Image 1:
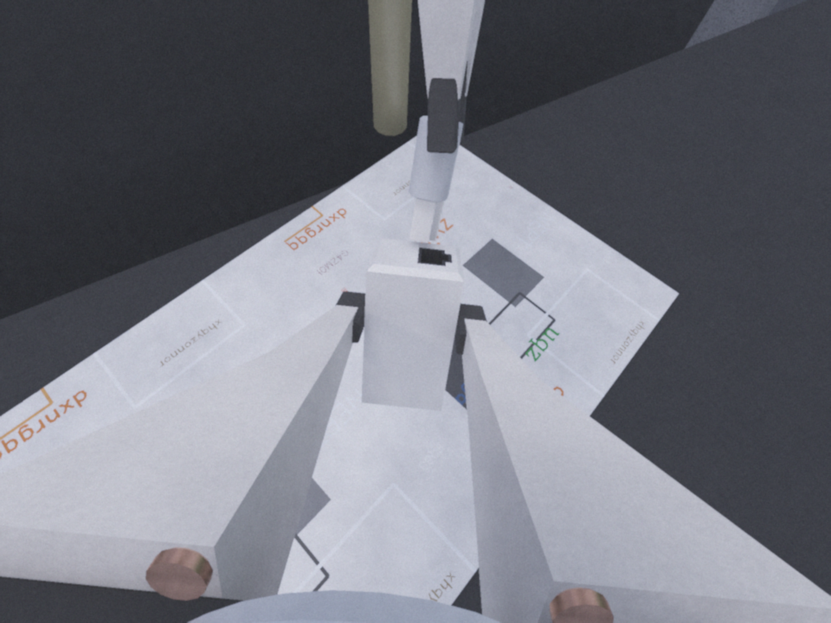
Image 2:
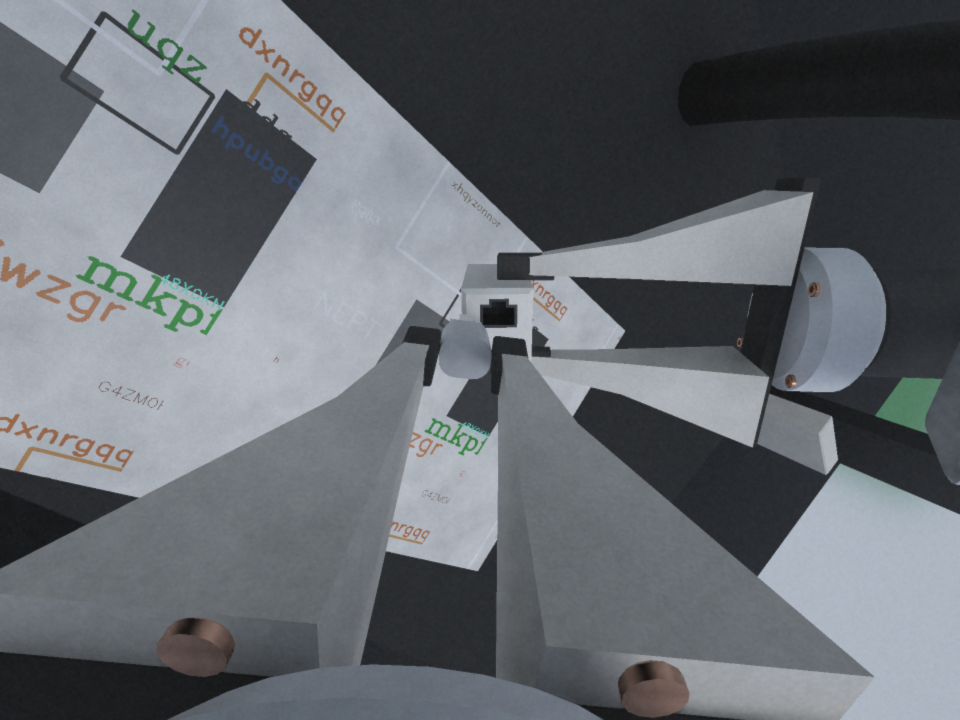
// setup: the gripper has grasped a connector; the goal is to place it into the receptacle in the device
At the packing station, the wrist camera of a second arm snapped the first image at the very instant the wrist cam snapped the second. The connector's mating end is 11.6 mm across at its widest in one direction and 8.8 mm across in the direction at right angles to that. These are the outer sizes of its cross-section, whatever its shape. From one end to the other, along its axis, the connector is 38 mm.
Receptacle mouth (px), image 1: (431, 256)
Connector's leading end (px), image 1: (421, 235)
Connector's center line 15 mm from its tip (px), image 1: (428, 194)
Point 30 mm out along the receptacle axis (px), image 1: (443, 161)
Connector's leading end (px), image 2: (464, 328)
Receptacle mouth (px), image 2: (498, 316)
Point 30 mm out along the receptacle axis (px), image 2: (500, 342)
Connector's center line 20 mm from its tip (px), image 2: (464, 342)
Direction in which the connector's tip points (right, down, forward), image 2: [-0.04, -0.30, 0.95]
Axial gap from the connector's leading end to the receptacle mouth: 2.3 mm
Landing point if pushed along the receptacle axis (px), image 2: (465, 326)
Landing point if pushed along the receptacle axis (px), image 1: (420, 241)
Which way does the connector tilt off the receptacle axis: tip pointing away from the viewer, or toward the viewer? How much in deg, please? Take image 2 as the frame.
4.0 degrees away
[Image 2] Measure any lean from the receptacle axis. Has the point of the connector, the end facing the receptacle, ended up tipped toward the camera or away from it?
Away from it
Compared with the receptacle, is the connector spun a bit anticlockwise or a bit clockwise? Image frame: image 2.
clockwise
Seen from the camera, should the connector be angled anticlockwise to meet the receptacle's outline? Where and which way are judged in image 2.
Yes
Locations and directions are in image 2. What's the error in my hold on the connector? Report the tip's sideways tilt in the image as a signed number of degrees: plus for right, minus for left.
-3.0°
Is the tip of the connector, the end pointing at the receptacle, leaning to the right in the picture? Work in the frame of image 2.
No
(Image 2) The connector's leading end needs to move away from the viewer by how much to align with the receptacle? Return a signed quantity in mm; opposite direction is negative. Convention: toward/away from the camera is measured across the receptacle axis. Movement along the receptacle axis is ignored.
-5.0
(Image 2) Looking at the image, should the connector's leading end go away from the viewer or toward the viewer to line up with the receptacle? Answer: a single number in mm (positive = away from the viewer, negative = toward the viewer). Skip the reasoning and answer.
-5.0
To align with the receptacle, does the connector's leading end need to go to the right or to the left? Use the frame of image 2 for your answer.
Right
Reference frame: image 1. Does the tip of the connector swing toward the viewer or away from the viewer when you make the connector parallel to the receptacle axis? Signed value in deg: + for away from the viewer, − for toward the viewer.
-3.2
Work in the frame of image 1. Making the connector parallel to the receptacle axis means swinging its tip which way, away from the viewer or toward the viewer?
Toward
